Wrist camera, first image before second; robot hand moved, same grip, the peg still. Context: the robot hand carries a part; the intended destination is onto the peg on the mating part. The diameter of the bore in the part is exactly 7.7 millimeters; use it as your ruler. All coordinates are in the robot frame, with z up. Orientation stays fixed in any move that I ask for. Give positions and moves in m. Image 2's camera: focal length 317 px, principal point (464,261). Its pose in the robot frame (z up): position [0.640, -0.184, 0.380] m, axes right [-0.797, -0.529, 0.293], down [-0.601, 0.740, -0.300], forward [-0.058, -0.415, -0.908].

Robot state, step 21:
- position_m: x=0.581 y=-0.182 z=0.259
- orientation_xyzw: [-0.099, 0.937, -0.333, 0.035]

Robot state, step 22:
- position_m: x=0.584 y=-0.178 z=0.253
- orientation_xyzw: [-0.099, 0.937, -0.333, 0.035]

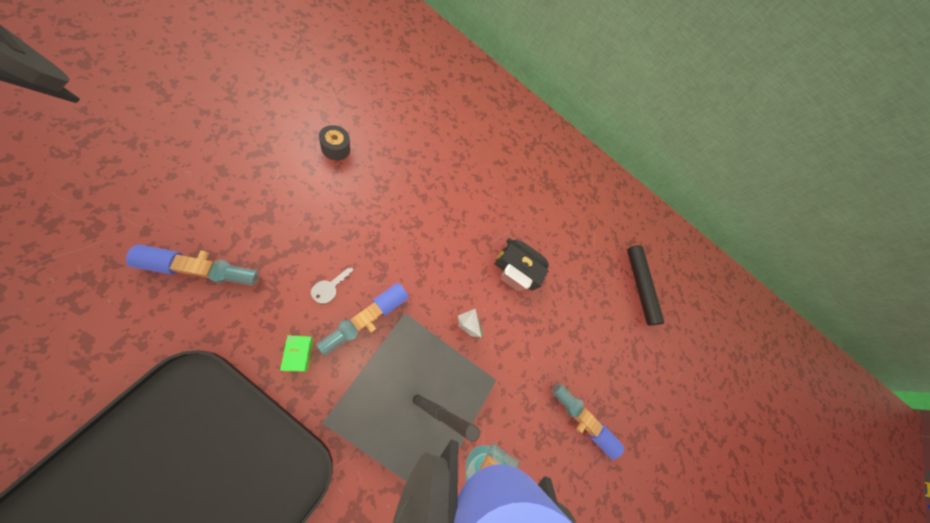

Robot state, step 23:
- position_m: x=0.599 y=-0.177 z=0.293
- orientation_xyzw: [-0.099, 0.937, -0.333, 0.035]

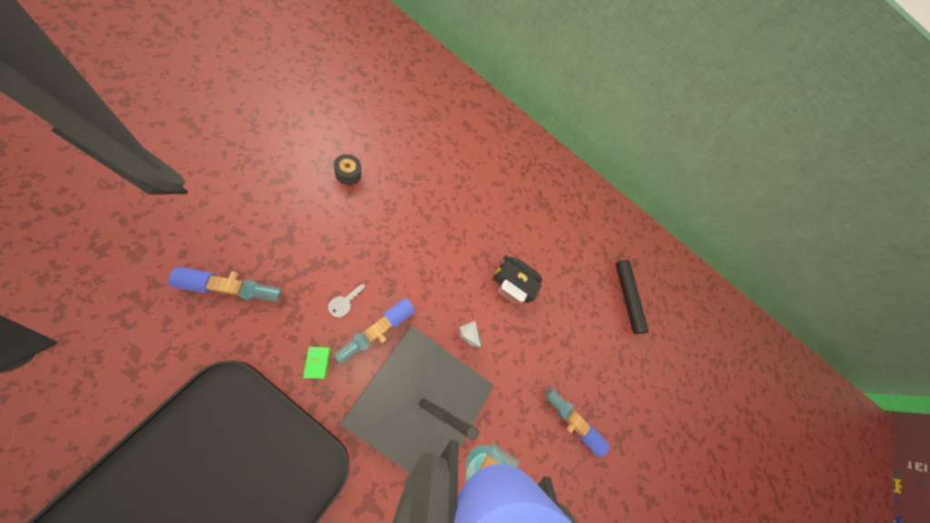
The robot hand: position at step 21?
x=0.581 y=-0.182 z=0.259
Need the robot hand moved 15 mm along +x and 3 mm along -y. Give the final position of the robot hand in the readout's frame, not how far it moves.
x=0.614 y=-0.180 z=0.293
